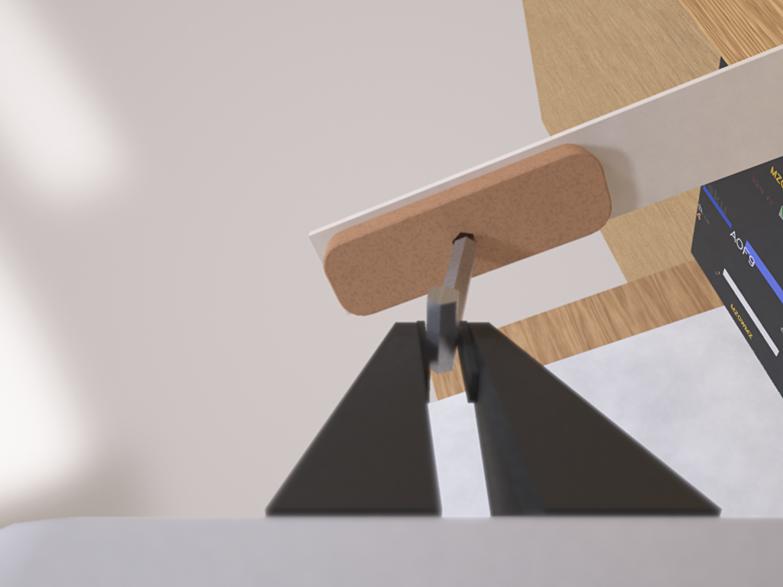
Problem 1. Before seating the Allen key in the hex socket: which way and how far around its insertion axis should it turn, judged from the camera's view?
counterclockwise 22°

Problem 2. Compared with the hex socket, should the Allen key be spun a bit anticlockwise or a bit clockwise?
anticlockwise

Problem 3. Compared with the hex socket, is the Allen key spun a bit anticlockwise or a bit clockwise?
clockwise

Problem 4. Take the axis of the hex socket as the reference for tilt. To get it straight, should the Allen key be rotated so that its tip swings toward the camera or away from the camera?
Away from the camera

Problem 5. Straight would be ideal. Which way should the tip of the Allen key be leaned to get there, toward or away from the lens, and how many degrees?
Away from the lens, 6°

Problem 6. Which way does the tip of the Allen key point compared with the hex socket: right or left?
Right

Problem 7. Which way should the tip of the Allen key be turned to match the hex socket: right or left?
Left

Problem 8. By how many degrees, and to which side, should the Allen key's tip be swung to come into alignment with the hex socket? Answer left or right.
16 degrees, left
